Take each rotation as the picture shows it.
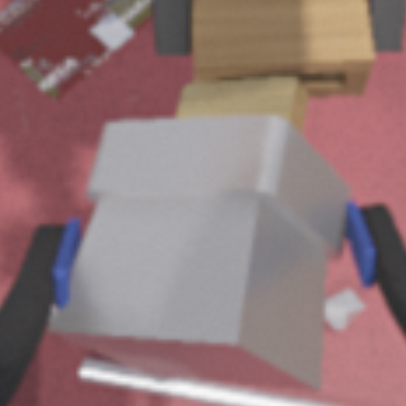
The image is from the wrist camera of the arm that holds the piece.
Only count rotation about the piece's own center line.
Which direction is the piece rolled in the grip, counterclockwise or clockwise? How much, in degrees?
Counterclockwise, 28°
